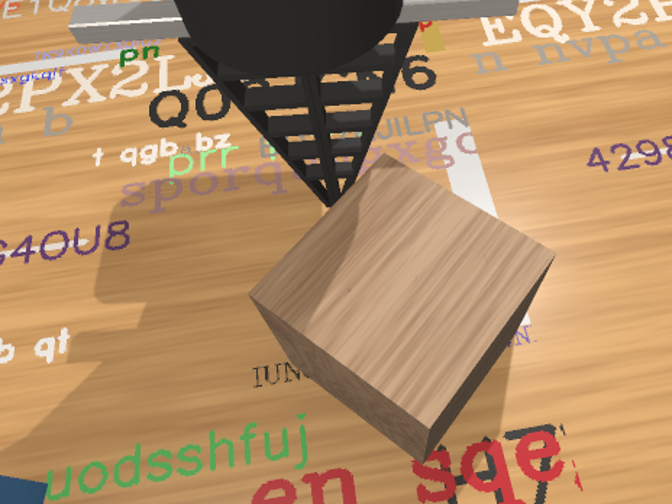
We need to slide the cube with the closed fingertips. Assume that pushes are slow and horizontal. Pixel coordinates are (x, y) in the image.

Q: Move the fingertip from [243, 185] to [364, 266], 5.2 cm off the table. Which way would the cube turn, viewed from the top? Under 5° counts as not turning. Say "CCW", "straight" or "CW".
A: straight
